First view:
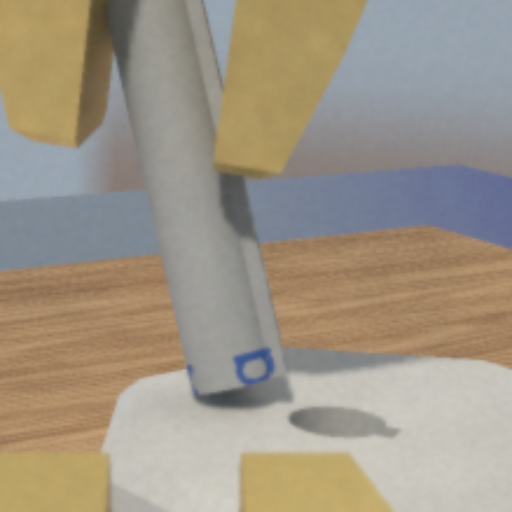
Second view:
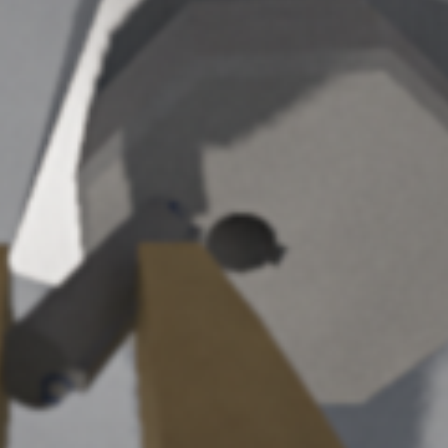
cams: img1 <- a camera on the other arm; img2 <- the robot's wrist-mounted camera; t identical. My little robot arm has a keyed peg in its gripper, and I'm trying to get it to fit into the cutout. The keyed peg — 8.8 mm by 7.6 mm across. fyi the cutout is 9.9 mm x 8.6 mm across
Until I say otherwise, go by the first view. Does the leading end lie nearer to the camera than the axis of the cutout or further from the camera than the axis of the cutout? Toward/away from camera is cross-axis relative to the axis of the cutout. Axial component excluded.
Further

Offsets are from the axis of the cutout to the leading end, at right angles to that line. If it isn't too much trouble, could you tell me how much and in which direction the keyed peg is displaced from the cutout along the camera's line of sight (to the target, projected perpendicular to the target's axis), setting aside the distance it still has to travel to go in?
3 mm away from the camera

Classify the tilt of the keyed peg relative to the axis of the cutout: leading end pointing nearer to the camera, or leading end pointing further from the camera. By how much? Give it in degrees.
Nearer, 12°

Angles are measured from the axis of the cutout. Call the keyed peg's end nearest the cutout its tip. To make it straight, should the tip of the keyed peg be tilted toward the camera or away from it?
The tip should be tilted 12° away from the camera.

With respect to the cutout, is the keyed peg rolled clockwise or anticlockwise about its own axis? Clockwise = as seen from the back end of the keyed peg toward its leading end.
Anticlockwise

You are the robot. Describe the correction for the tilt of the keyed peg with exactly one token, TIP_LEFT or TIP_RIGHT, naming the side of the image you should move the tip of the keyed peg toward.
TIP_LEFT
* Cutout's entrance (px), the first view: (337, 420)
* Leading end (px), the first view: (233, 384)
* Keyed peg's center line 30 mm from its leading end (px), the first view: (159, 60)
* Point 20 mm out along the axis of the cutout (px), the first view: (355, 197)
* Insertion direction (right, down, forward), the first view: [-0.05, 0.97, 0.25]
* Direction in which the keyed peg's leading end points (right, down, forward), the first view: [0.22, 0.97, 0.01]
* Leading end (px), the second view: (163, 226)
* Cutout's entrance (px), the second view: (241, 243)
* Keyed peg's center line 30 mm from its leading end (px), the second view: (64, 333)
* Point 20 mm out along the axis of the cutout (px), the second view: (254, 350)
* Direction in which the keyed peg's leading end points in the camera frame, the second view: [0.38, -0.25, 0.89]
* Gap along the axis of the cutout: 0.1 cm
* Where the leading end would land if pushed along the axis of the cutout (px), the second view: (163, 219)
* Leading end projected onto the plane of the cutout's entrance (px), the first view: (232, 400)
